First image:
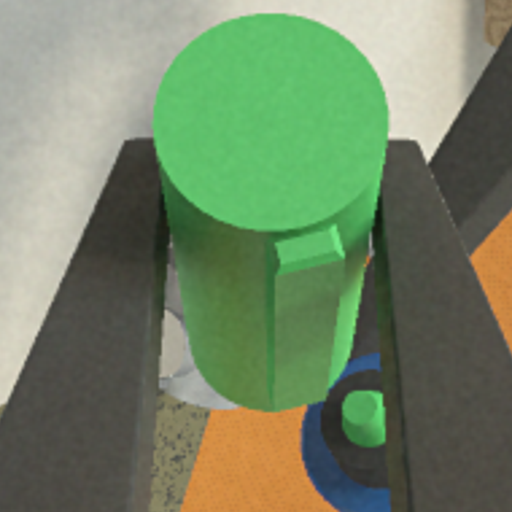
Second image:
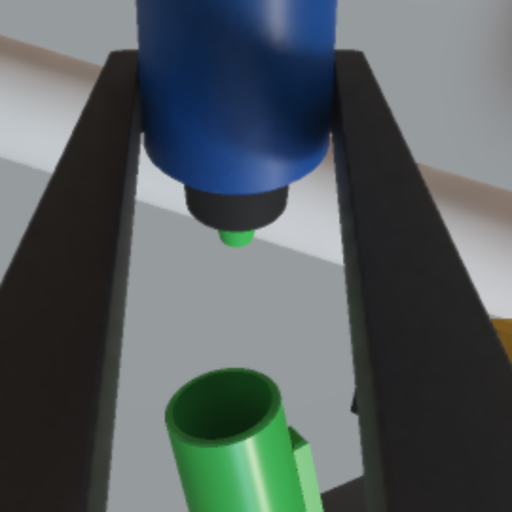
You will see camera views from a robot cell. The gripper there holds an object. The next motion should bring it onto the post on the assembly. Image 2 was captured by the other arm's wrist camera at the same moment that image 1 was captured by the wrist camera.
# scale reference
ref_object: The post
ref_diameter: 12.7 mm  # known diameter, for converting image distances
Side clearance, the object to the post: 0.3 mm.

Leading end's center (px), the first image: (270, 331)
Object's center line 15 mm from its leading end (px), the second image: (243, 493)
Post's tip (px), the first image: (359, 407)
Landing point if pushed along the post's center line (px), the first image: (337, 406)
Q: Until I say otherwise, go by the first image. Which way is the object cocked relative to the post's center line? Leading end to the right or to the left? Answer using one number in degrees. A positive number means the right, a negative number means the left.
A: -14
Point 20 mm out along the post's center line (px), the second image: (236, 360)
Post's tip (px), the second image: (236, 236)
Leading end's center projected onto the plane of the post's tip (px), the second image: (220, 227)
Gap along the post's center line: 29.8 mm
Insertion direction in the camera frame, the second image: [-0.01, -0.85, -0.53]
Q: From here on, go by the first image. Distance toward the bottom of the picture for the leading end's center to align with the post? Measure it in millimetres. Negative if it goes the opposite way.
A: +0.2
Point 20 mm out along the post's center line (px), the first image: (319, 359)
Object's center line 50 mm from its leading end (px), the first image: (270, 124)
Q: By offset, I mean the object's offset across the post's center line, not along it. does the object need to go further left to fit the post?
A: no
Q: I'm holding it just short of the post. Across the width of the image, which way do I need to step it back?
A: To the right.
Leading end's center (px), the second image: (222, 404)
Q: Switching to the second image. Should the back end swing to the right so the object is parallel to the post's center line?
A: No
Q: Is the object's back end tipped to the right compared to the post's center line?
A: Yes
